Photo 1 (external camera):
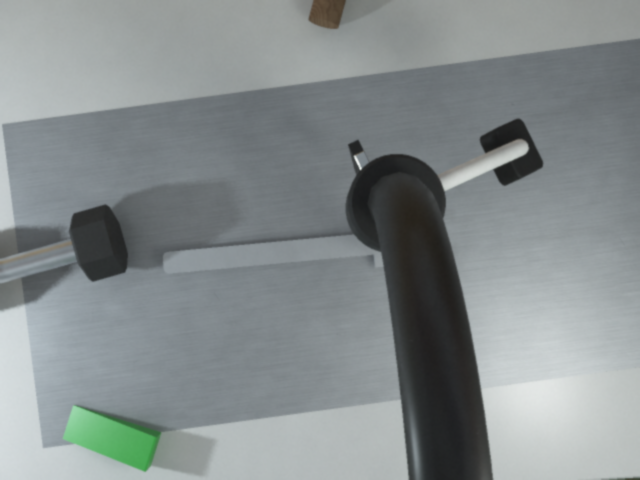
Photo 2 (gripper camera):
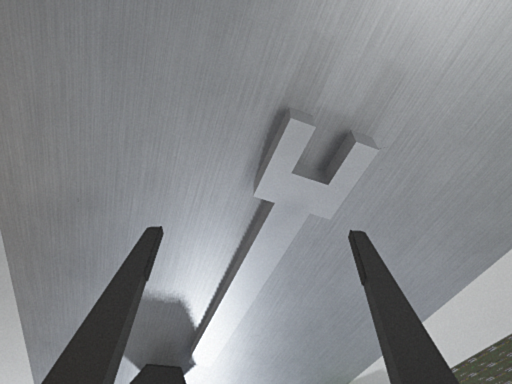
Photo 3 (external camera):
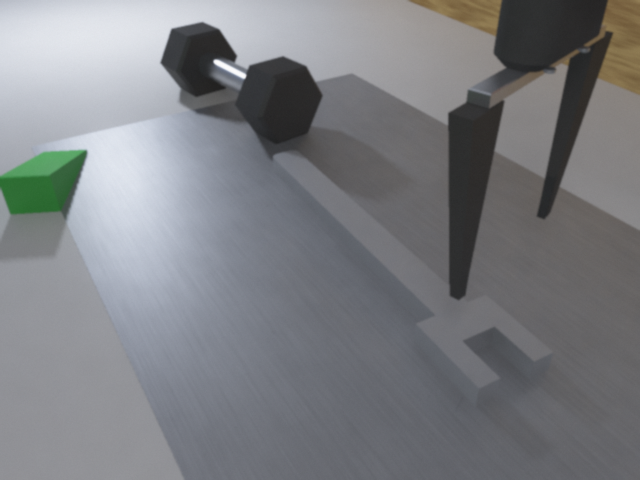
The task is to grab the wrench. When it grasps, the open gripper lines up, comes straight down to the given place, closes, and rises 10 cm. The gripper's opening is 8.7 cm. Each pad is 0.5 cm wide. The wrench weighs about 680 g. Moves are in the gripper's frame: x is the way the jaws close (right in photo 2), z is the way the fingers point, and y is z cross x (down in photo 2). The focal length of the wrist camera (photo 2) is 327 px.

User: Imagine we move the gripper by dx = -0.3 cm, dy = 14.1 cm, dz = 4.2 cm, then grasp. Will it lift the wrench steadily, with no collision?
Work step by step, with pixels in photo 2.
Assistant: Open fingertips: (198, 314) and (302, 316)
Their height above the table: 0.4 cm
Way in: clear.
The fingers overlap it by 0.9 cm from their tips.
Width at the pads: 2.3 cm
Once gripped, the pads press on it about 10° from head-on.
Weight: about 680 g
Center of mass: (251, 270), 6.6 cm horizontally from the middle of where it's gripped
That's more twist than the pads can resist.
Answer: No.
